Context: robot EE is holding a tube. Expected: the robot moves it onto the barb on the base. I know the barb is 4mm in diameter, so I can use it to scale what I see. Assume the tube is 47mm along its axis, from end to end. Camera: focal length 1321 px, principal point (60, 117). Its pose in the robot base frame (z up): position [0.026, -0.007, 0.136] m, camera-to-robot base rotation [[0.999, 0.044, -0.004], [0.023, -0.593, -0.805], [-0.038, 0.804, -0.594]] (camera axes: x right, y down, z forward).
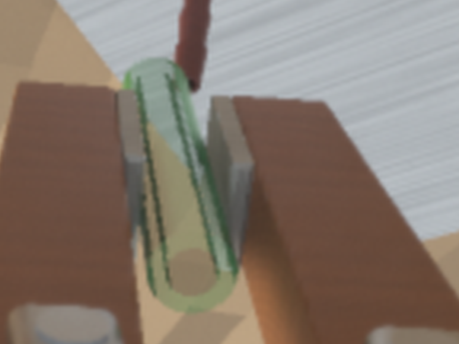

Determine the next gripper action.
Tilt the tube's tail end 7° left and 24° away from the camera, pivoting on its leading end. Move the tube 3.7 mm right and 1.0 mm away from the camera. Then push it straight on.
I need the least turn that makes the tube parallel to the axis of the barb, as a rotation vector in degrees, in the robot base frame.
[24, -7, 4]
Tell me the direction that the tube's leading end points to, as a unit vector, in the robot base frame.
[-0.02, -0.55, -0.84]
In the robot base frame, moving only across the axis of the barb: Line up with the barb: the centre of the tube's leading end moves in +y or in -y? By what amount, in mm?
-y, 1.0 mm
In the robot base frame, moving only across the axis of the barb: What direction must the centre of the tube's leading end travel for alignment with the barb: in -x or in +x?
+x
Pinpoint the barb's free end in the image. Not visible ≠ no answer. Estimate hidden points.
(187, 85)
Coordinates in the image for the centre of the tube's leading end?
(154, 87)
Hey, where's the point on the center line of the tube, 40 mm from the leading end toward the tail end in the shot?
(185, 237)
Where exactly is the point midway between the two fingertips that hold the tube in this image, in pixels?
(167, 140)
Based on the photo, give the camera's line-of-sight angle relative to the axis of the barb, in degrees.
42°
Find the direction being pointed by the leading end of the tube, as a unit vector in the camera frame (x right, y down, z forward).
[0.00, -0.35, 0.94]
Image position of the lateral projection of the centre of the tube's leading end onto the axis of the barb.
(185, 97)
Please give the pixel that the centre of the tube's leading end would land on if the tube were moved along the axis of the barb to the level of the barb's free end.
(156, 74)
